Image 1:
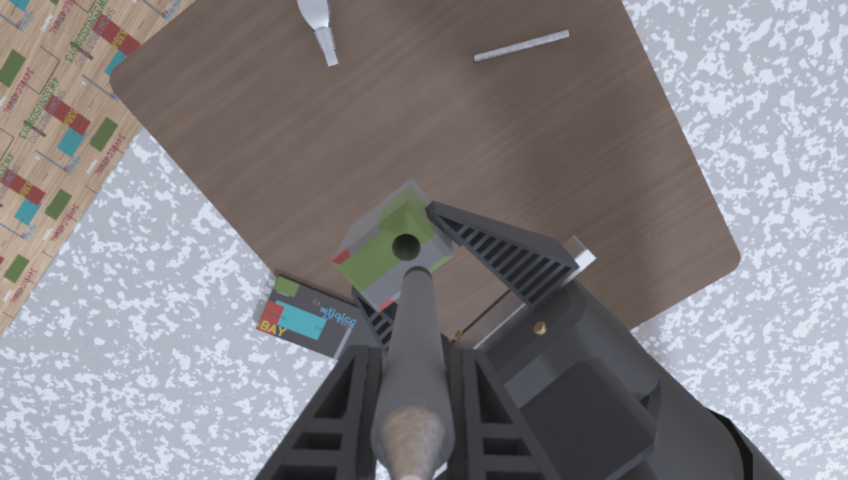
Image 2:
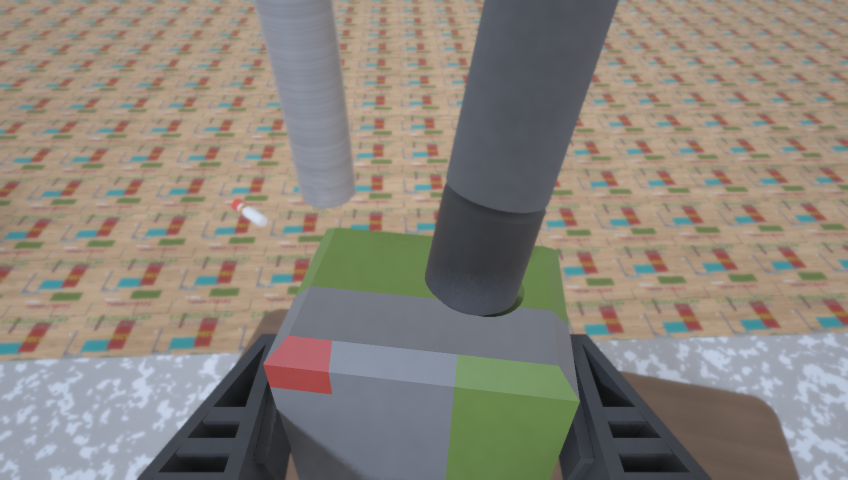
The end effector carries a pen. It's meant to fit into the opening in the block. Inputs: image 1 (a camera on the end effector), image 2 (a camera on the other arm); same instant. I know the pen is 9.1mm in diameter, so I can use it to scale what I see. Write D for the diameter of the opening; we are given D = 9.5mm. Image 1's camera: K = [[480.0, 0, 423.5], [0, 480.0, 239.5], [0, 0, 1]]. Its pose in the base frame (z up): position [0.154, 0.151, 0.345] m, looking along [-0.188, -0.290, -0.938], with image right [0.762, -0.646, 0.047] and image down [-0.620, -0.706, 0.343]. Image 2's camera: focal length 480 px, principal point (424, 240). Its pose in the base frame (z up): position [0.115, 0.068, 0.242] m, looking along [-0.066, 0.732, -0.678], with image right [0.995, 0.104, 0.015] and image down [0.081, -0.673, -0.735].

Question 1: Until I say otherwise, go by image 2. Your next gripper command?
Tilt the pen's back end 7.6° left and 9.5° closer to the camera, pivoting on its leading end. Shift the pen 1.7 mm right and 8.9 mm farther from the camera. Then push it straight in.
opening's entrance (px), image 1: (406, 247)
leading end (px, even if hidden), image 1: (417, 279)
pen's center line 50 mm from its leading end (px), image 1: (416, 319)
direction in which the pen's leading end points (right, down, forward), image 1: [-0.01, -0.09, 1.00]
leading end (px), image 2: (468, 291)
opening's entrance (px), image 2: (485, 287)
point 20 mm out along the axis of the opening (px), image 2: (505, 137)
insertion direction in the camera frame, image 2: [-0.02, 0.78, 0.62]
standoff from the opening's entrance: 7.7 mm
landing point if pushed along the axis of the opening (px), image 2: (463, 342)
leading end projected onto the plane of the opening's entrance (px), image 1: (418, 270)
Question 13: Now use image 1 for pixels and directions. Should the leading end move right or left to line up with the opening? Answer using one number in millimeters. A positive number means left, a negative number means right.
4.5
